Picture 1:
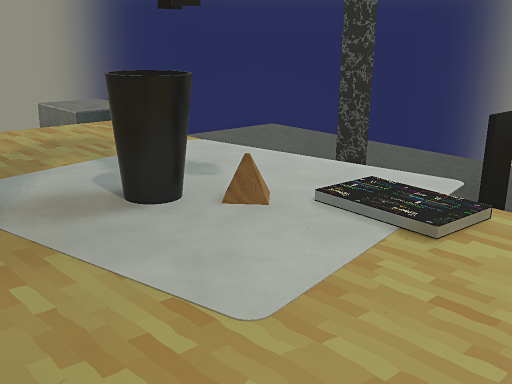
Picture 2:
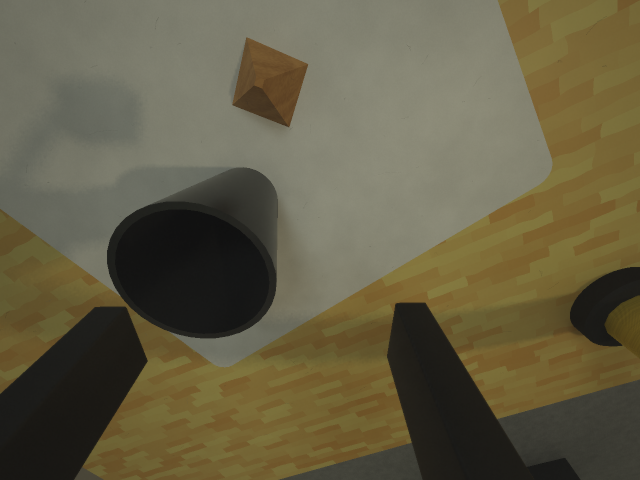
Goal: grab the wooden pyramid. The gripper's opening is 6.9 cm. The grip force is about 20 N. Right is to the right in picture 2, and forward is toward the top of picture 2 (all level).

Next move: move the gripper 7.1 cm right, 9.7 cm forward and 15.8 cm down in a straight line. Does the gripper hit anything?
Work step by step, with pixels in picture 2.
Path of the gripper's tip: [265, 333] to [402, 26]
Height above the table: 16.9 cm to 1.0 cm
Nothing is in the way.
Answer: No
